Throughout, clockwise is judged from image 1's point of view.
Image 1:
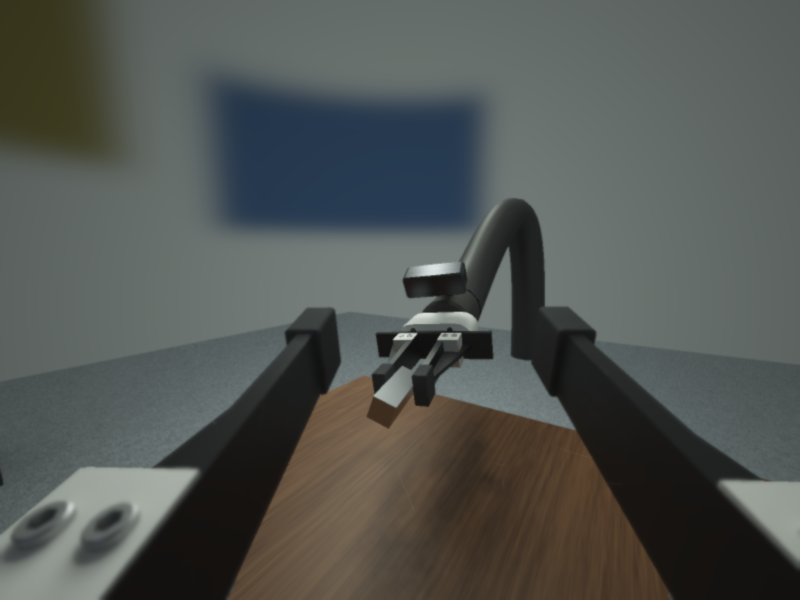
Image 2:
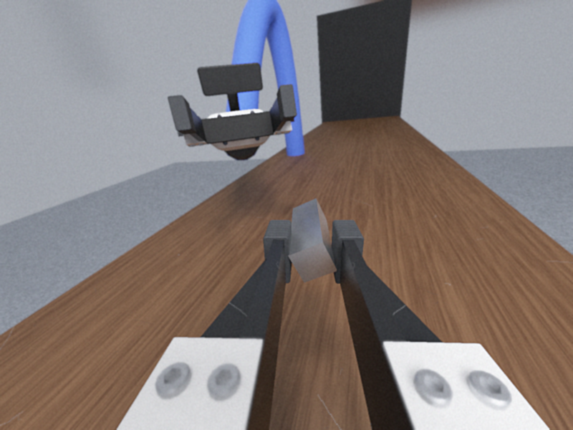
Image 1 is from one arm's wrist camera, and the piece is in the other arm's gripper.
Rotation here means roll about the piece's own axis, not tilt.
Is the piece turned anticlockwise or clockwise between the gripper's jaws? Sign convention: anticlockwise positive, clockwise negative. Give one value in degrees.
-25
